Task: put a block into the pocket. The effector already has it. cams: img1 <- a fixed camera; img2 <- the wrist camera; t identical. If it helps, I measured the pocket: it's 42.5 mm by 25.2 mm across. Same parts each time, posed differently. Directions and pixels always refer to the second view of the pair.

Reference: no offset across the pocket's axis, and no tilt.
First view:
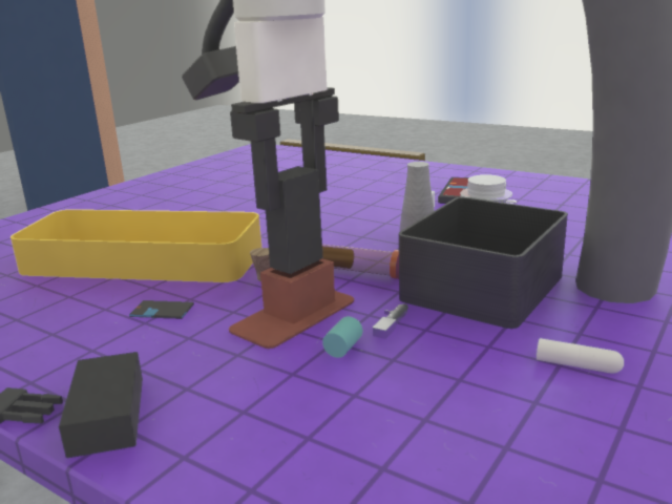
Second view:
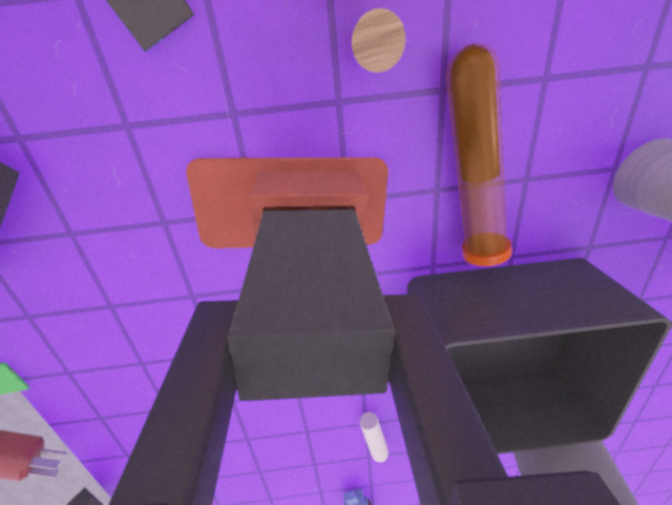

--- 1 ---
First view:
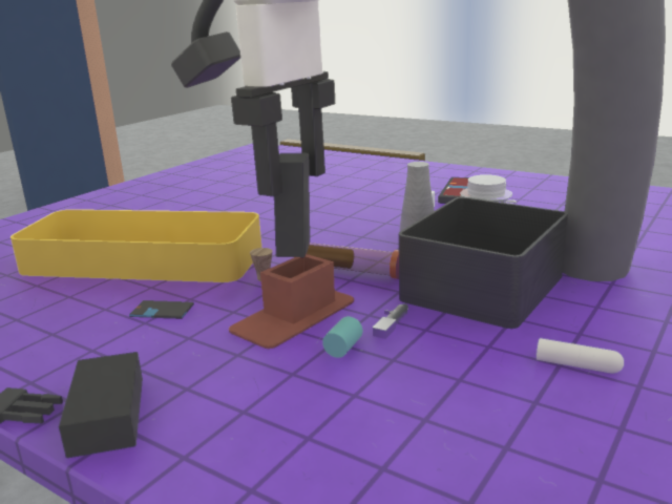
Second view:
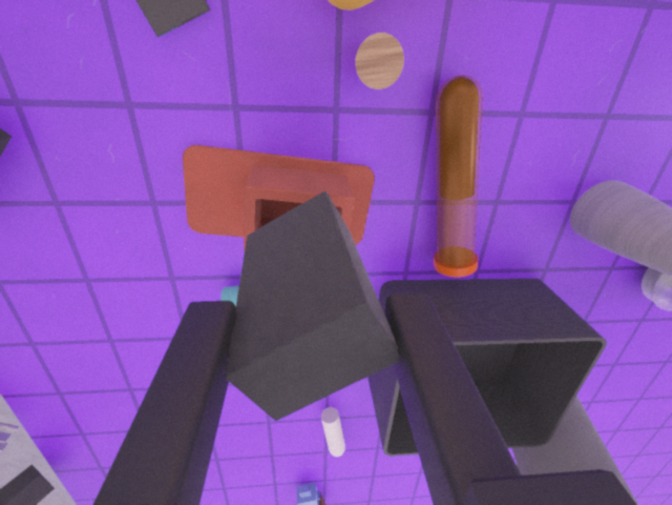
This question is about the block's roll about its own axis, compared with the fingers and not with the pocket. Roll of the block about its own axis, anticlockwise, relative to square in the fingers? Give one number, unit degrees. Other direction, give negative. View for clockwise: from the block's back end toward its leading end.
29

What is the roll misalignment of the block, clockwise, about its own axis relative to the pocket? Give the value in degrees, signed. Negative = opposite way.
-36

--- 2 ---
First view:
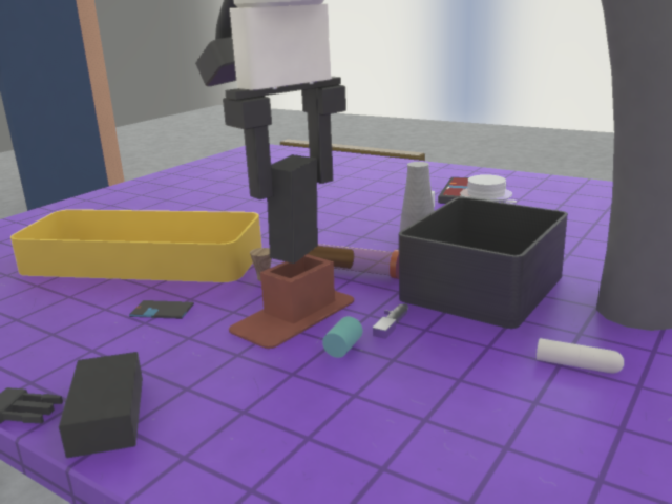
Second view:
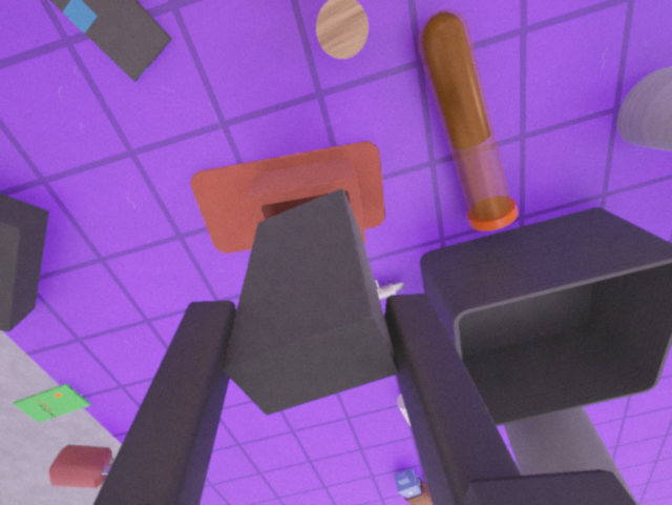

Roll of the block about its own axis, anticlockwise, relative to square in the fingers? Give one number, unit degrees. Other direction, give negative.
23

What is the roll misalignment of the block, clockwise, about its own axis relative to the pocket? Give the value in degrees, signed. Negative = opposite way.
-13

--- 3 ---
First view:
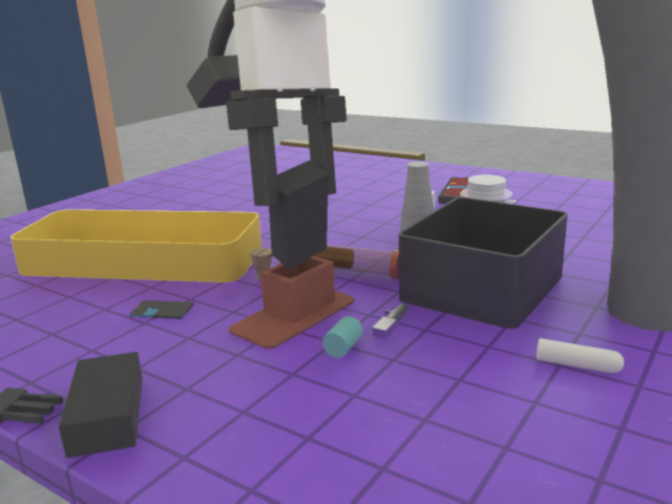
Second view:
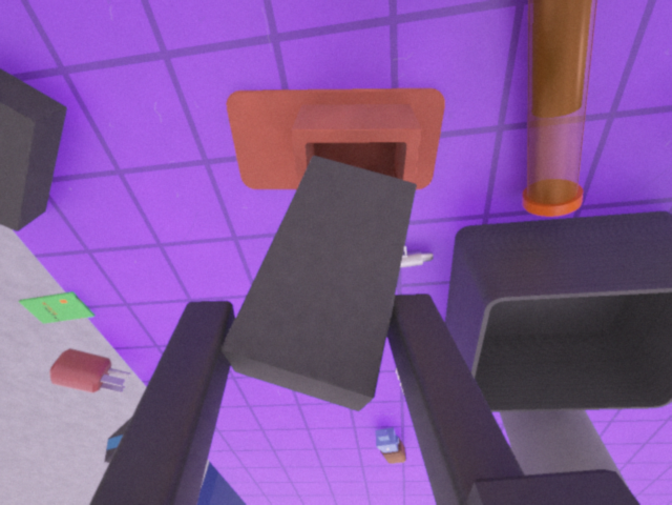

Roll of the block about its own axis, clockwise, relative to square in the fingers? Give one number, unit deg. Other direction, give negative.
3

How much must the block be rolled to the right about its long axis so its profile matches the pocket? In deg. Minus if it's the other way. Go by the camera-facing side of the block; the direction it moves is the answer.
-10

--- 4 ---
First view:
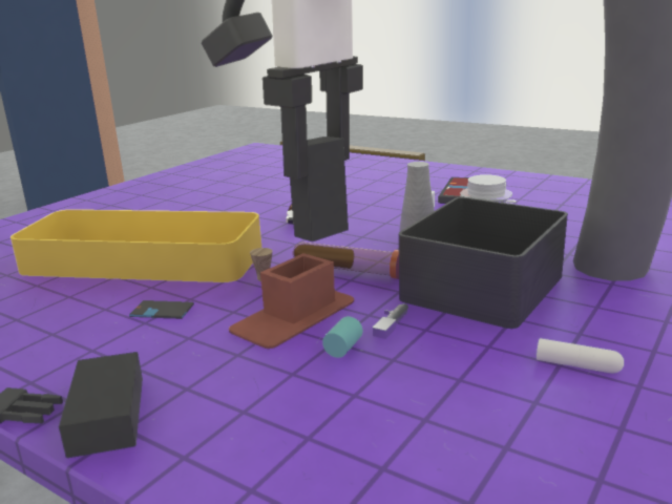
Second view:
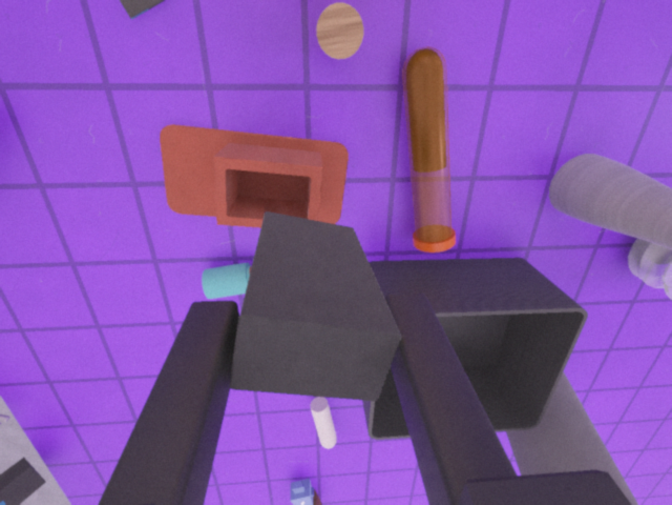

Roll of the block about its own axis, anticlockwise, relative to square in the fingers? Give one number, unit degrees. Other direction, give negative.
-13

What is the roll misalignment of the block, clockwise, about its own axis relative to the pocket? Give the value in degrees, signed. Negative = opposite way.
7
